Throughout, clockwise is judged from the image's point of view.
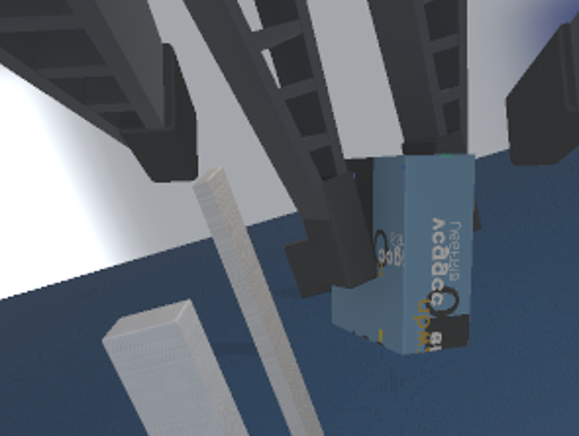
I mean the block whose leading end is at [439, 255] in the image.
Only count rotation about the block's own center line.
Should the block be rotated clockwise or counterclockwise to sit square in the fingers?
Counterclockwise
